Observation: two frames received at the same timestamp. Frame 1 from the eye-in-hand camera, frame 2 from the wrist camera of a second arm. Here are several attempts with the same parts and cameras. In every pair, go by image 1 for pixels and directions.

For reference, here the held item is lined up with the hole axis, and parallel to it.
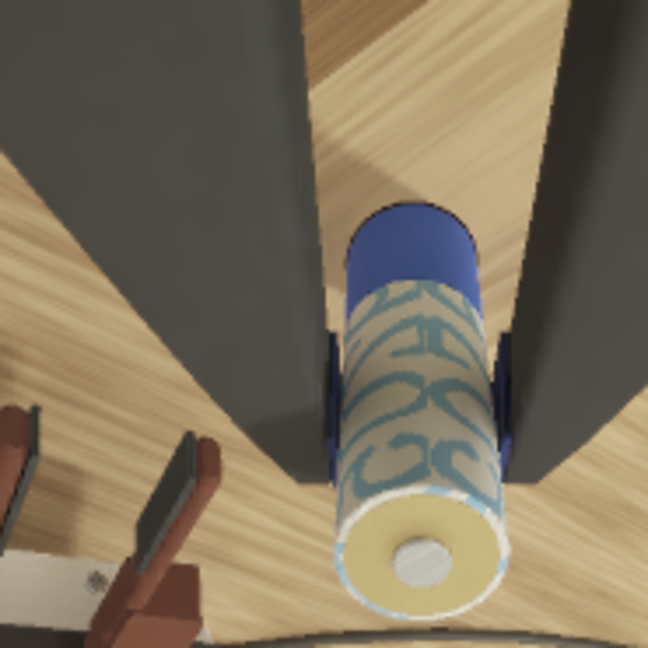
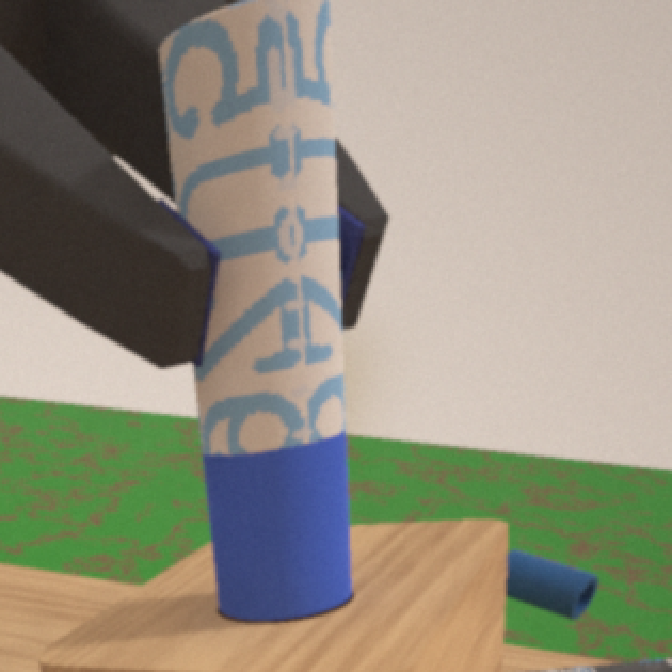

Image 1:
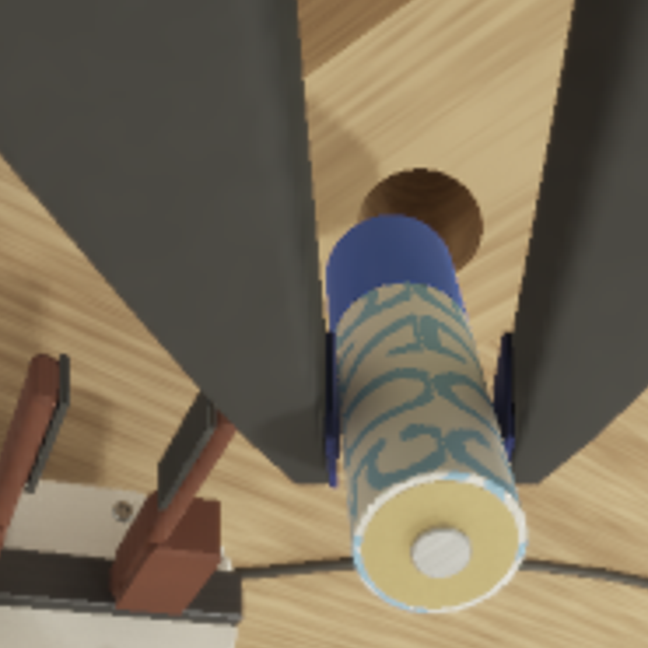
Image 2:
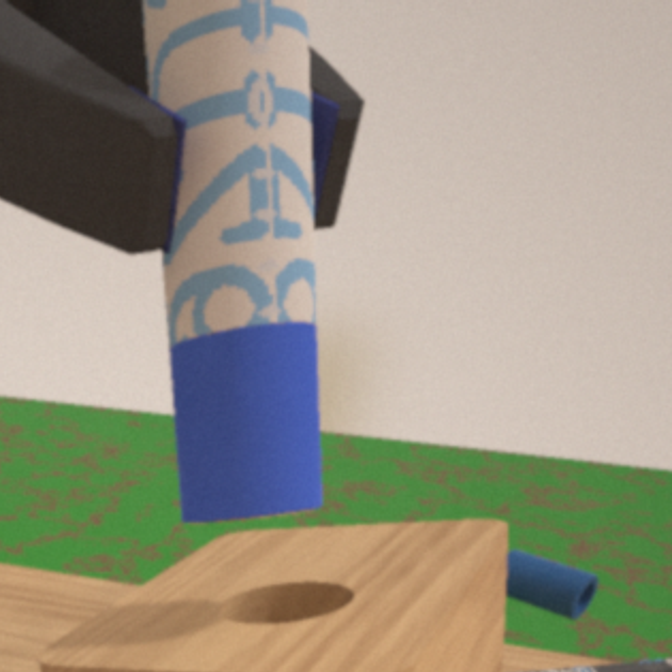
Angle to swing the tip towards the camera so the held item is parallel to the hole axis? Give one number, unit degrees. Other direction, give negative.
+7
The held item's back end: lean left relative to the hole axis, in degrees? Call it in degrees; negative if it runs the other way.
-6
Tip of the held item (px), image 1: (388, 276)
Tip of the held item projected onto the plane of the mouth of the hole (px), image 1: (391, 229)
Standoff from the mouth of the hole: 13.0 mm
